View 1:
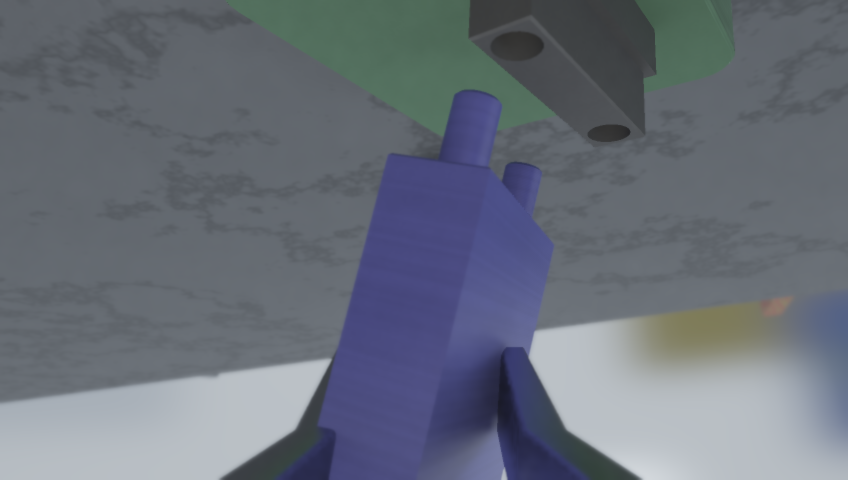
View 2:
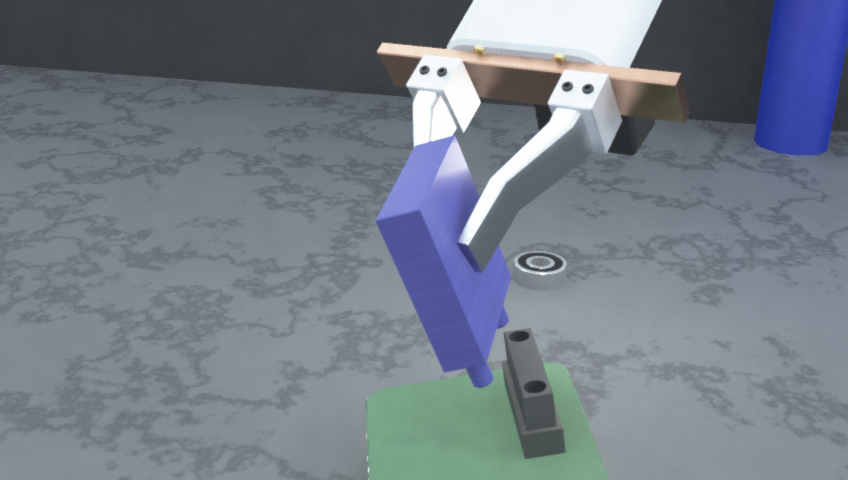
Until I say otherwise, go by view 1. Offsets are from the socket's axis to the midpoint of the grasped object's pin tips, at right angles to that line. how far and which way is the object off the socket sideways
11.2 mm left
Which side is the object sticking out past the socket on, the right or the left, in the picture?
left
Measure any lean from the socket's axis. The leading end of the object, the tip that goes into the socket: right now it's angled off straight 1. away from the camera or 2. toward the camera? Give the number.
2
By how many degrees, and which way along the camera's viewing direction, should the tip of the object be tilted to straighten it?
6° away from the camera
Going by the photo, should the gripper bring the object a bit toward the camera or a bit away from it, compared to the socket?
A bit toward the camera, 5.1 mm.
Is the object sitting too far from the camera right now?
Yes
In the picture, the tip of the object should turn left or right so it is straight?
left
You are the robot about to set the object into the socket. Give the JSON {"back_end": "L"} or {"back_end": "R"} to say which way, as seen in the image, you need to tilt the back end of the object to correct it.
{"back_end": "R"}
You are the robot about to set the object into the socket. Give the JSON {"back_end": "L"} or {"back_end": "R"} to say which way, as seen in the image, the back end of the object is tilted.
{"back_end": "L"}
